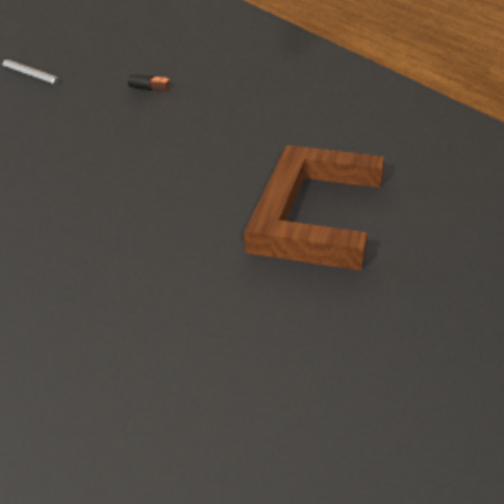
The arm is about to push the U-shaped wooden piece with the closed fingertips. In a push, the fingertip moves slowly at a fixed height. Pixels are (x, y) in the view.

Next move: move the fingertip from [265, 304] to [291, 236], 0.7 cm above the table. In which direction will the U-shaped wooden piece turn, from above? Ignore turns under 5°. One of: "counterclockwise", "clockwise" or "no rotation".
no rotation
